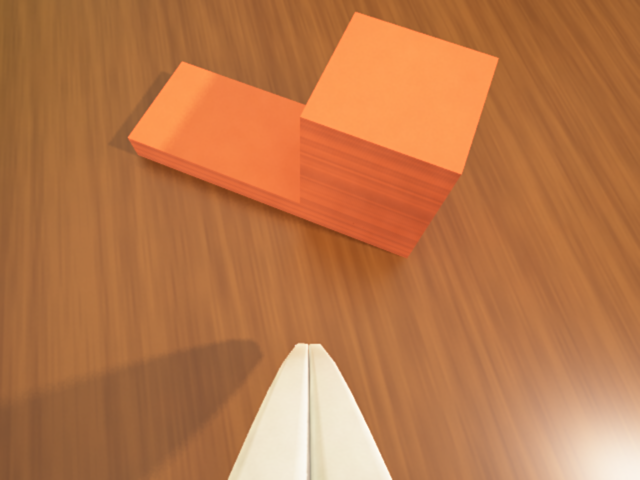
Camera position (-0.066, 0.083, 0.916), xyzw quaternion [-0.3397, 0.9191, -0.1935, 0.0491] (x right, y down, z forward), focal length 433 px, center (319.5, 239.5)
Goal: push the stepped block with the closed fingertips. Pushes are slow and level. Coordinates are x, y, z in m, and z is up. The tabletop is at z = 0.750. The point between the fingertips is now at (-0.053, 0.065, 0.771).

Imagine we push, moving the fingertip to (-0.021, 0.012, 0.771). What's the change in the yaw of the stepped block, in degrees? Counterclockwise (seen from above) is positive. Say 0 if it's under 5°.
0

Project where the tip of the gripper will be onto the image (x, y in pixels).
(336, 186)

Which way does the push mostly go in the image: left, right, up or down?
up

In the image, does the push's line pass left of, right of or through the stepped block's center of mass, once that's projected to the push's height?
Through it
